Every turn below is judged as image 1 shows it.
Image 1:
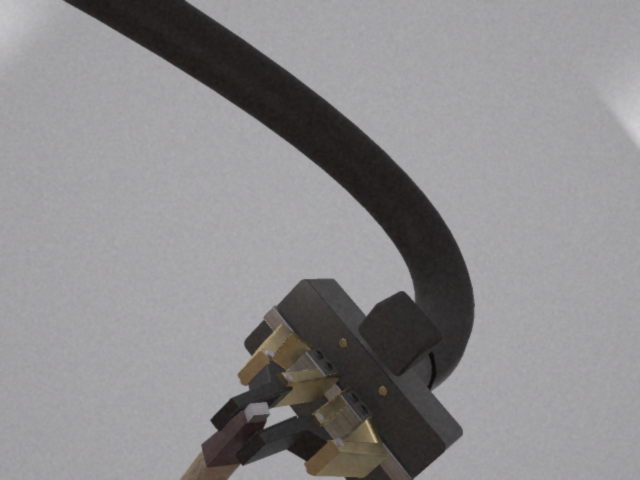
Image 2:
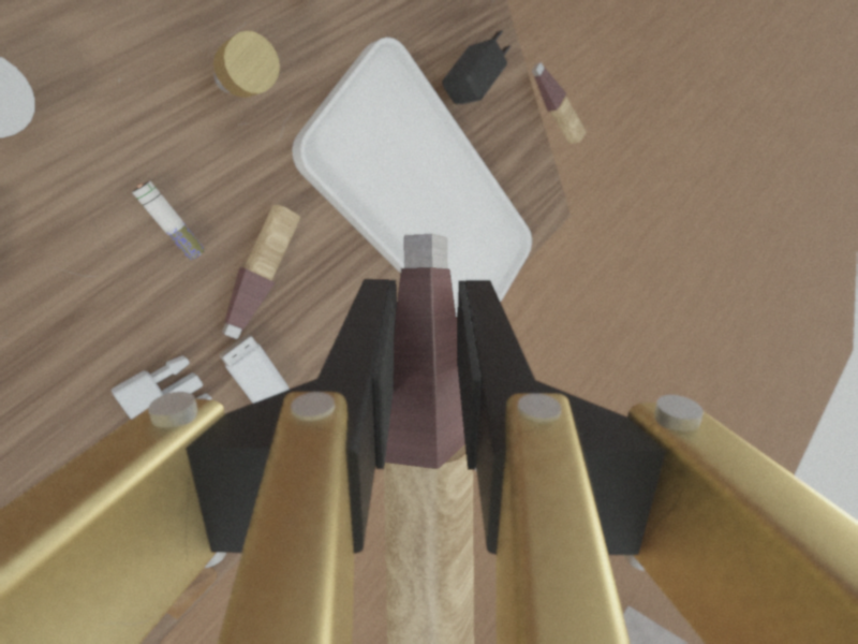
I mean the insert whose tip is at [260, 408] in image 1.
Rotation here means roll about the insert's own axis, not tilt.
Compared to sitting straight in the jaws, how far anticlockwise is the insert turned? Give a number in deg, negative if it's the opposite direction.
-22
